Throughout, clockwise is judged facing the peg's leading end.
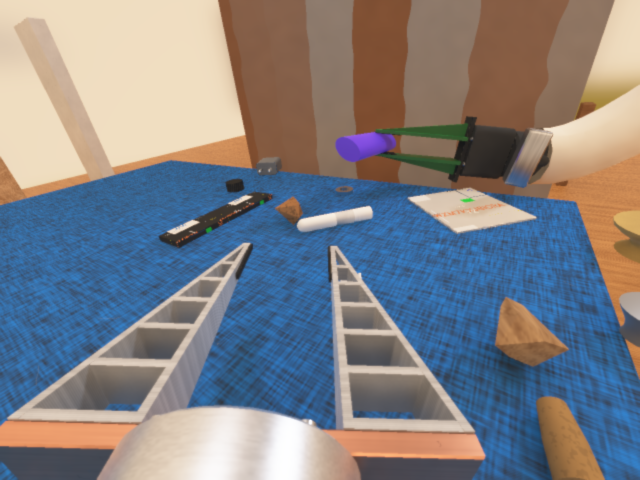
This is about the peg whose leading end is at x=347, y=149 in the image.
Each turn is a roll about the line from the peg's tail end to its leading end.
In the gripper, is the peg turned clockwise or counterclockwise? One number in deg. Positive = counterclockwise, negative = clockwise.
-26.4
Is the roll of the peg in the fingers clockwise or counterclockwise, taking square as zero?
Clockwise
